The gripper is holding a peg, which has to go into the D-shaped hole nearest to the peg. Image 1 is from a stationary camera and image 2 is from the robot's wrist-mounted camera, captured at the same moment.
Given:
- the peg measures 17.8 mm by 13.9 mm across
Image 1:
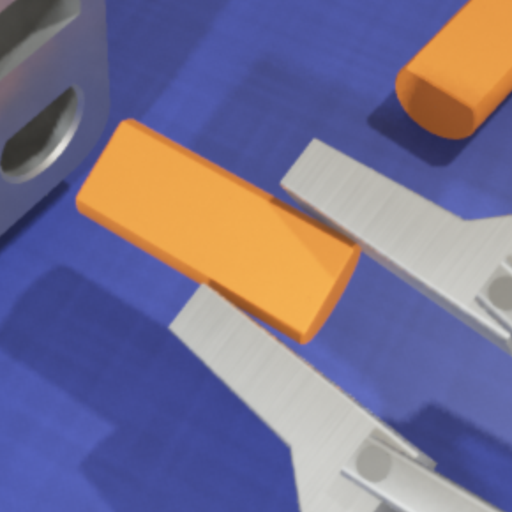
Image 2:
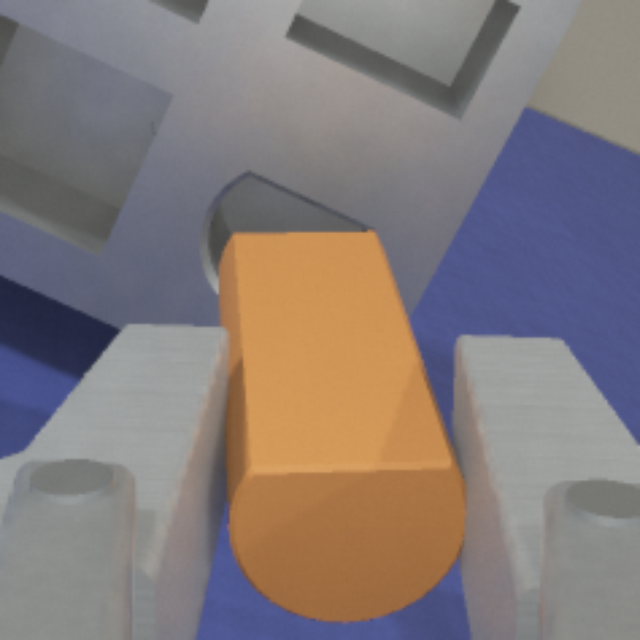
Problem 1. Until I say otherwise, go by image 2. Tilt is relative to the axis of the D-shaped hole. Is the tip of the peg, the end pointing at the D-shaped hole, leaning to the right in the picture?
No
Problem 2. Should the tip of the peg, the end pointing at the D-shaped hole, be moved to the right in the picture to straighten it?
Yes
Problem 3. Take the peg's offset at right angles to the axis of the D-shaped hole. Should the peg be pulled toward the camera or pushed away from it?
pushed
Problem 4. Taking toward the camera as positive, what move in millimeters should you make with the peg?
-2.5 mm
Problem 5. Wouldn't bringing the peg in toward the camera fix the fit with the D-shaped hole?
No
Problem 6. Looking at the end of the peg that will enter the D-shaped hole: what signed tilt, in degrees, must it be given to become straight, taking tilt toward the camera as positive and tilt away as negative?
-2°
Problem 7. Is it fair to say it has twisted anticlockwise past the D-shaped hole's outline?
Yes
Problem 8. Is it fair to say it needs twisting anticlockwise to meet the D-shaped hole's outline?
No
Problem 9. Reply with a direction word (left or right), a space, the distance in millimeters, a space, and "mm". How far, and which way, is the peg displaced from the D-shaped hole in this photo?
right 2.0 mm
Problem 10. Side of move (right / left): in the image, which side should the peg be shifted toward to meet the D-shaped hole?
Left
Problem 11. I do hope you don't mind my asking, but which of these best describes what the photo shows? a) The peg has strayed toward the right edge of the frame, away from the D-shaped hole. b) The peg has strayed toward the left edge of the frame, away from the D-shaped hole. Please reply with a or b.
a
